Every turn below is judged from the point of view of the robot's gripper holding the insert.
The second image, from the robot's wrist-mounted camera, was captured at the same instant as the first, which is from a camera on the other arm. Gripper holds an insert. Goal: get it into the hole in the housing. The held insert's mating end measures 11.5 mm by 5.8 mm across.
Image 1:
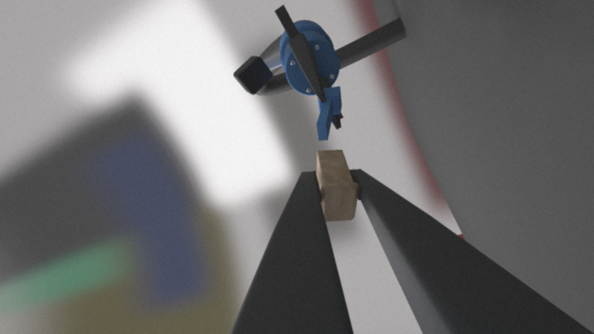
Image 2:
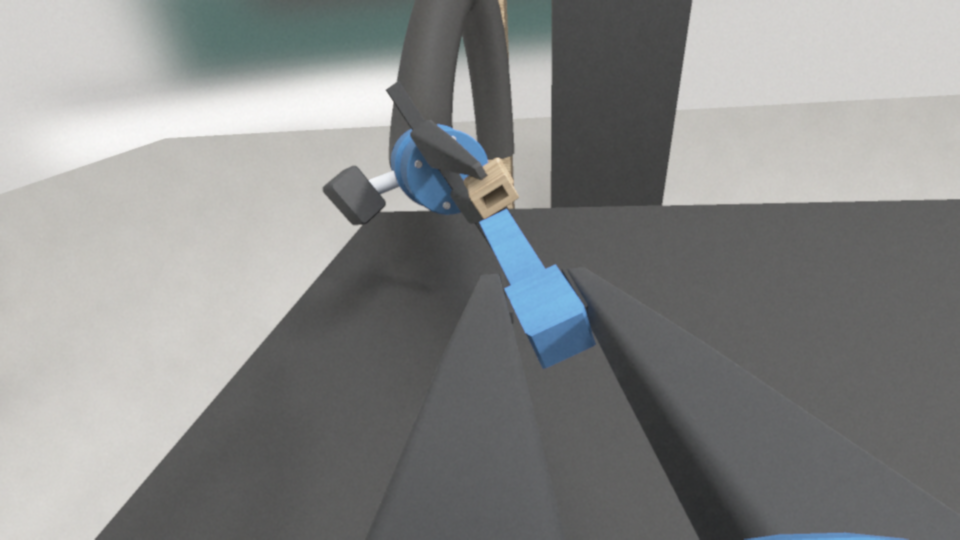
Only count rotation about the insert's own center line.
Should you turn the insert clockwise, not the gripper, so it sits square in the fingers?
yes
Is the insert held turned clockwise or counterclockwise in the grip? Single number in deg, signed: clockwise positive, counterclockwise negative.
-19
